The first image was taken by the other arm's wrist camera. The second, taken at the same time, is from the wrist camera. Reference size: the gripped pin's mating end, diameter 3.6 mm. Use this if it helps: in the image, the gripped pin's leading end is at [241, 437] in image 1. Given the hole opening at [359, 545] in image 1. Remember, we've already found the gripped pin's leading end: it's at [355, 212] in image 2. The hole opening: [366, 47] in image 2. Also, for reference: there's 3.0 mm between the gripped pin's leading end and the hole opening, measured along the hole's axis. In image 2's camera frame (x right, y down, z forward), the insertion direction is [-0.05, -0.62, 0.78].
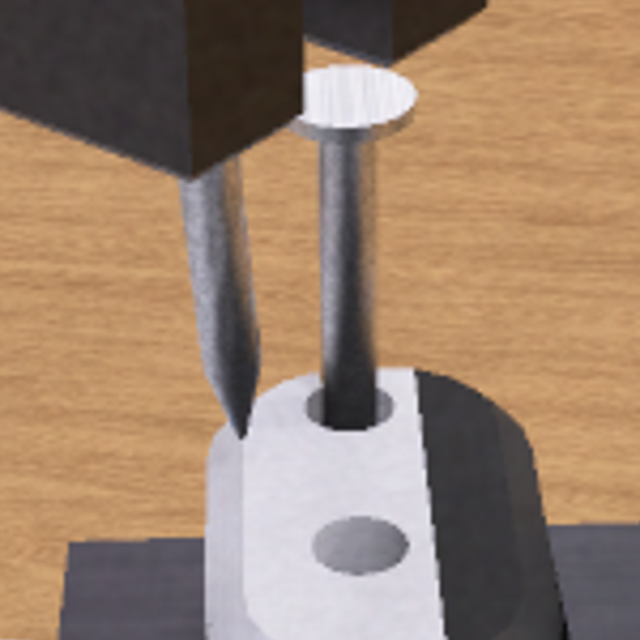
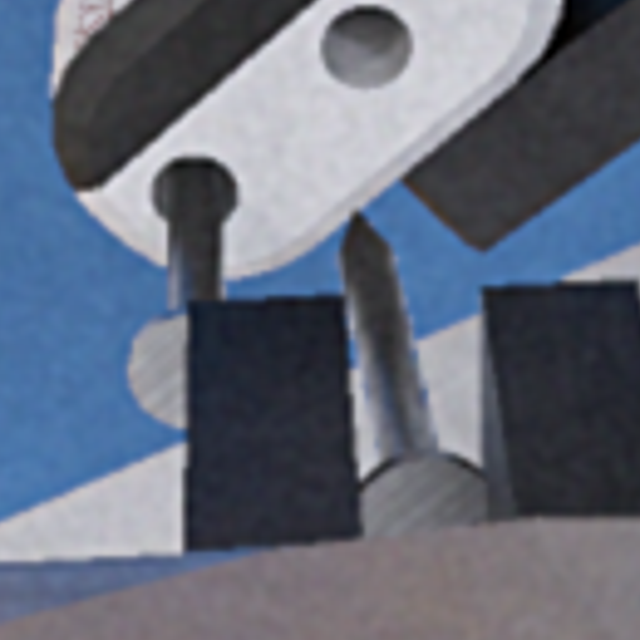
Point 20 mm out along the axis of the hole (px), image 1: [358, 237]
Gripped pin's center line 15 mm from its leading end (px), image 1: [214, 214]
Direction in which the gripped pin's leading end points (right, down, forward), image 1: [0.10, 0.71, 0.69]
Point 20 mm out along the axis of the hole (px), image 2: [388, 209]
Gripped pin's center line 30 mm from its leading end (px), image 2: [420, 502]
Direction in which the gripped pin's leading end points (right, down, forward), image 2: [-0.11, -0.64, 0.76]
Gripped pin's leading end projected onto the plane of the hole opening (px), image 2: [353, 189]
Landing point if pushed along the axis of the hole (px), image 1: [243, 478]
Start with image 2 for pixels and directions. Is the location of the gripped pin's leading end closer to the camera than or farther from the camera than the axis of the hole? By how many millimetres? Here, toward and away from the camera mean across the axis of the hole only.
Farther, 9.7 mm
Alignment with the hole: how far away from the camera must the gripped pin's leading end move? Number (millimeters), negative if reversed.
-9.7
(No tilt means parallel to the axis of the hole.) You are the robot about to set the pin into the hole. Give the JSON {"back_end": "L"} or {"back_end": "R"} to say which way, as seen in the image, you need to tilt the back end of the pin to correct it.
{"back_end": "L"}
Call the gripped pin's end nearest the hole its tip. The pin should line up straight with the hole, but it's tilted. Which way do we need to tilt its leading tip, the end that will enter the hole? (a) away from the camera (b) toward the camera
a
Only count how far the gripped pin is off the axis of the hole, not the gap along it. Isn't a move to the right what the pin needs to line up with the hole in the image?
Yes
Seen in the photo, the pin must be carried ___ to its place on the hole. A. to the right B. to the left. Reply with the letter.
A
